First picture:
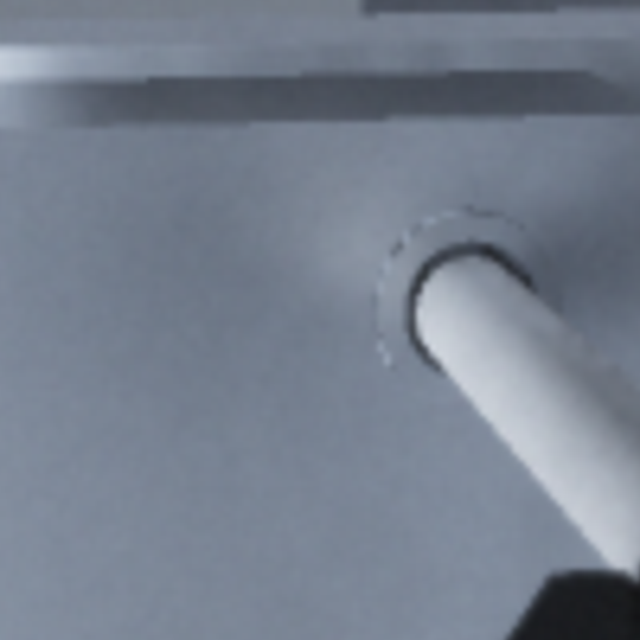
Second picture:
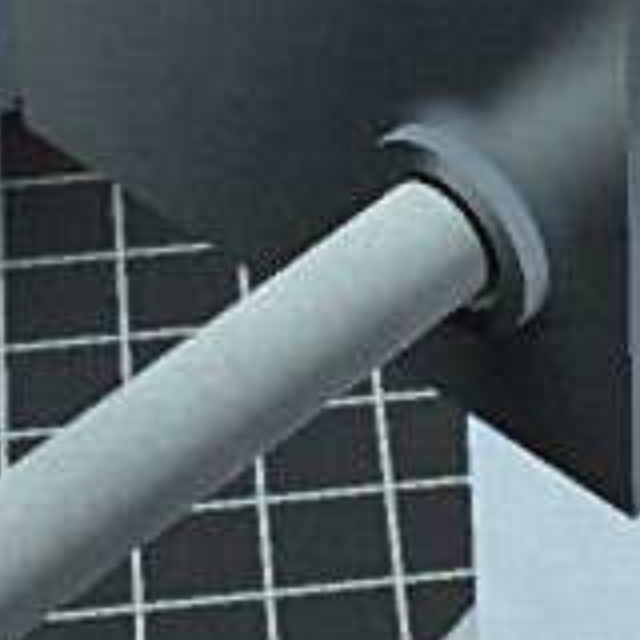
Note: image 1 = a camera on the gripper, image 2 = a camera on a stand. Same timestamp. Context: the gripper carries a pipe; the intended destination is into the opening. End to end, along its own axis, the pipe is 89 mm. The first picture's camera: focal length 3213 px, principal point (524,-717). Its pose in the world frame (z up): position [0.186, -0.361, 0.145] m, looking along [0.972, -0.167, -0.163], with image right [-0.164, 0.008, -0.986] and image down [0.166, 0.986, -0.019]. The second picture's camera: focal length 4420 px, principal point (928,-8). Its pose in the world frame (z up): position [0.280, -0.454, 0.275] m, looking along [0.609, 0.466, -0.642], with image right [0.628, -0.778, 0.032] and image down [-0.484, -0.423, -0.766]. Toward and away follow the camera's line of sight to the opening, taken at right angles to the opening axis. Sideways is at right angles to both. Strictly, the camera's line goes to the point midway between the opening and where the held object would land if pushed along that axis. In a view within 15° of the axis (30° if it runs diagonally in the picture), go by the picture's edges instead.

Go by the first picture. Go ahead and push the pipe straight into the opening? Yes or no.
Yes. It's lined up and straight, so push it straight in.
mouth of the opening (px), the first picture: (471,310)
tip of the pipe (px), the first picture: (470,312)
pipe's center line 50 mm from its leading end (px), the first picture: (620,463)
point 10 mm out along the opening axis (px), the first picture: (495,334)
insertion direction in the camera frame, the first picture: [-0.16, 0.16, 0.97]
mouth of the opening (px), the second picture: (442,239)
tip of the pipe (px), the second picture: (438,238)
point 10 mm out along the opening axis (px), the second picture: (307,339)
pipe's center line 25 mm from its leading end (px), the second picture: (87,498)
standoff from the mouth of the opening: 0.2 mm
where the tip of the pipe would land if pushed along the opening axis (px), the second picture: (440,237)
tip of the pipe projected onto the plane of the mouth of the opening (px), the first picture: (470,312)
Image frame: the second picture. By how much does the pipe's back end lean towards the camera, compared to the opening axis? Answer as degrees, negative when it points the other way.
0
